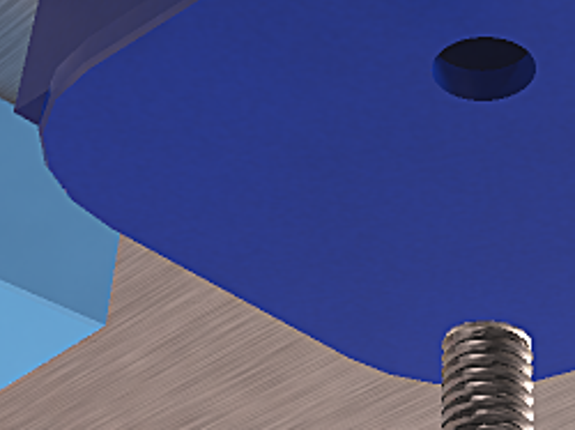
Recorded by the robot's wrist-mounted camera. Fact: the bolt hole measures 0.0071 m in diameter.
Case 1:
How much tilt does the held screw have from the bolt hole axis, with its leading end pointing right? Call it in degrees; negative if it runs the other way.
+2
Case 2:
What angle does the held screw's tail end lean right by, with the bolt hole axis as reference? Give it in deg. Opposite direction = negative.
-2
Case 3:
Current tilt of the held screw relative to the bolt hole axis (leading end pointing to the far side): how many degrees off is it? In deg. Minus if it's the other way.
0
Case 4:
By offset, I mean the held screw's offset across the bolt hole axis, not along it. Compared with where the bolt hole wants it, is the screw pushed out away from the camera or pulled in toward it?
Pushed out
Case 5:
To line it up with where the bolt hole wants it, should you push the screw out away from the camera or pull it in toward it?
Pull in
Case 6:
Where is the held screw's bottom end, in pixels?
(487, 340)
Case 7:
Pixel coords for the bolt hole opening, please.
(483, 69)
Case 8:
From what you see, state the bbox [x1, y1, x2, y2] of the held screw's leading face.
[443, 318, 531, 362]
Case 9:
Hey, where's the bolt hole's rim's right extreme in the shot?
(535, 68)
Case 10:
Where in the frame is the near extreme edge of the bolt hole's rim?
(482, 37)
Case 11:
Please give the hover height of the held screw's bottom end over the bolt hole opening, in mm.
15.4
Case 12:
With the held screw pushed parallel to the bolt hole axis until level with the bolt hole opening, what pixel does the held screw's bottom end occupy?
(481, 145)
